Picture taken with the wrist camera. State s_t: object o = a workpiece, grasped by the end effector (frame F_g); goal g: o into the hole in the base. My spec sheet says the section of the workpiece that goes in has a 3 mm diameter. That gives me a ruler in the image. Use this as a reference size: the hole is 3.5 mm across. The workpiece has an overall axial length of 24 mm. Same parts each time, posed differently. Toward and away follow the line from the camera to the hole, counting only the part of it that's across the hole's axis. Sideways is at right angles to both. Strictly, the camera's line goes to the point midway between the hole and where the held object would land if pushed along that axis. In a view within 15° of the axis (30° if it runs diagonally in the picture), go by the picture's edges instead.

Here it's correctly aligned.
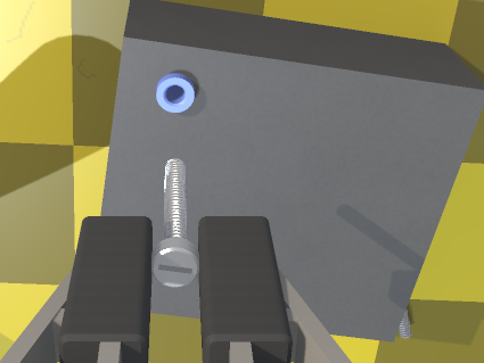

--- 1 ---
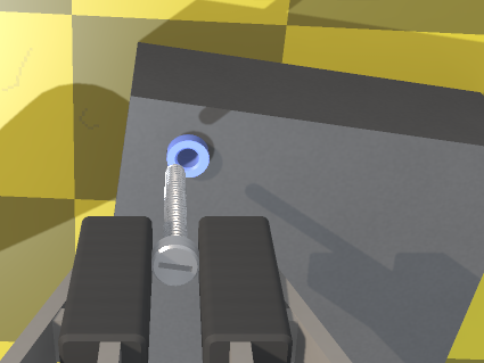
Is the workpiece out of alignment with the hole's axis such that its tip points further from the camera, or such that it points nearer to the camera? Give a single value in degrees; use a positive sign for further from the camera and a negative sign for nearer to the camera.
3

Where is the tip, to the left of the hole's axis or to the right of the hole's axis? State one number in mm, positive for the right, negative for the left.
-1.9

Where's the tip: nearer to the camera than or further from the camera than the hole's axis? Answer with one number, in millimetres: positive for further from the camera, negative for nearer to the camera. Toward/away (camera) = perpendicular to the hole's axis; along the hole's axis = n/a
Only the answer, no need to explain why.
-2.9

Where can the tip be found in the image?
(175, 172)

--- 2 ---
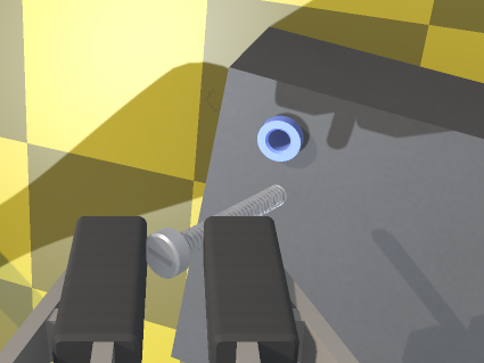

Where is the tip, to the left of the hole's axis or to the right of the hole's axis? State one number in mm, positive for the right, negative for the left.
3.8

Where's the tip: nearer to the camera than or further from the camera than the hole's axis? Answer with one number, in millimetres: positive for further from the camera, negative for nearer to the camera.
2.0

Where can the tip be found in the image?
(278, 194)

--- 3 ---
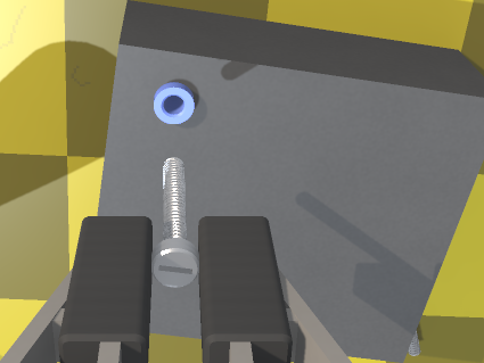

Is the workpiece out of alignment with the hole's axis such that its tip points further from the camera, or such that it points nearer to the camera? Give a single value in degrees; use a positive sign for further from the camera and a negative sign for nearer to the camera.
-1

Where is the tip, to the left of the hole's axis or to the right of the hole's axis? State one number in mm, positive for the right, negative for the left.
0.0

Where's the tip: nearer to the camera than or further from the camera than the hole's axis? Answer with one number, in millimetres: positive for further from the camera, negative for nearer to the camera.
1.3

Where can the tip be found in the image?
(173, 165)

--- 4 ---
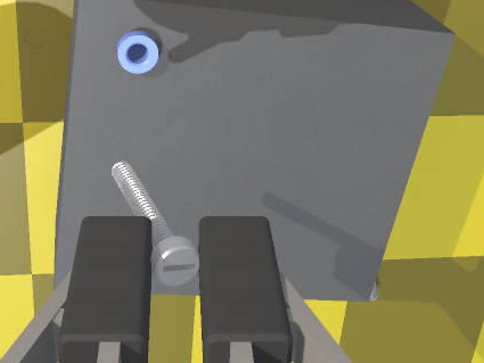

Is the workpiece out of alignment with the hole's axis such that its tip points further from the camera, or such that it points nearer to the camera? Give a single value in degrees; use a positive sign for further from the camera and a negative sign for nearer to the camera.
-2

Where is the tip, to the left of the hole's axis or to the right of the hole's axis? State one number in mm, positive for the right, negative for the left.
-5.6

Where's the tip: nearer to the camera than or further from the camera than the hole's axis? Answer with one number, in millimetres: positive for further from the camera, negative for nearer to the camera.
8.3

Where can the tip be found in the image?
(121, 169)

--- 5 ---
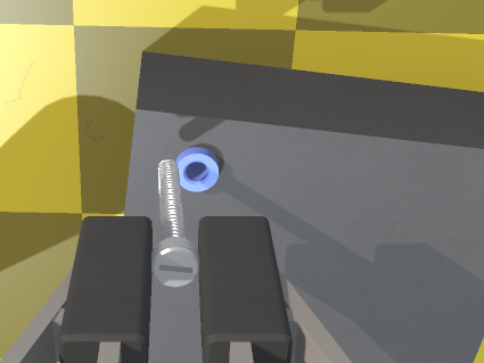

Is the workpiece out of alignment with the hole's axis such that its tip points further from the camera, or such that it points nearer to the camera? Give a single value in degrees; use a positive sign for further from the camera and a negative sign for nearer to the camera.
0

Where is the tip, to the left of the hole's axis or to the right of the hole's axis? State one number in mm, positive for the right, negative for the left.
-4.2

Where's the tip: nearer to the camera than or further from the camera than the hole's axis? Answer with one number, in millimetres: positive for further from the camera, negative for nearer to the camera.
-3.6

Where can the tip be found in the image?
(168, 167)

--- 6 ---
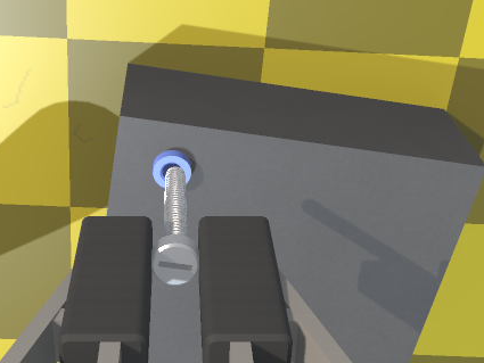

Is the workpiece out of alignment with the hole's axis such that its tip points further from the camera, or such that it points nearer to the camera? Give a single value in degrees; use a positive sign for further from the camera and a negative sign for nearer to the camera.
4

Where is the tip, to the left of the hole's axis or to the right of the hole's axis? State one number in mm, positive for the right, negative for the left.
0.6

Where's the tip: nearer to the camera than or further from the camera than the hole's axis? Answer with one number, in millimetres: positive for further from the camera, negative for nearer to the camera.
-10.2

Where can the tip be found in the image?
(175, 175)

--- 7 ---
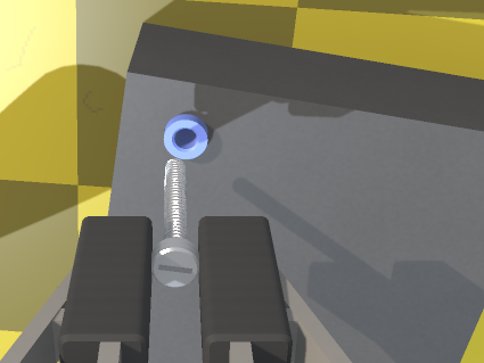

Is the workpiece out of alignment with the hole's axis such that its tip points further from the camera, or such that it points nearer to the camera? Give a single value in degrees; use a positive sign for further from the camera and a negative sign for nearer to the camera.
-1

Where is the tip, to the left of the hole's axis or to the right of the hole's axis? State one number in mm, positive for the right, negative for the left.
-1.1

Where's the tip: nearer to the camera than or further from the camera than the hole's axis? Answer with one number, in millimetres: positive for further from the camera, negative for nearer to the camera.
1.3

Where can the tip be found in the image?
(175, 166)
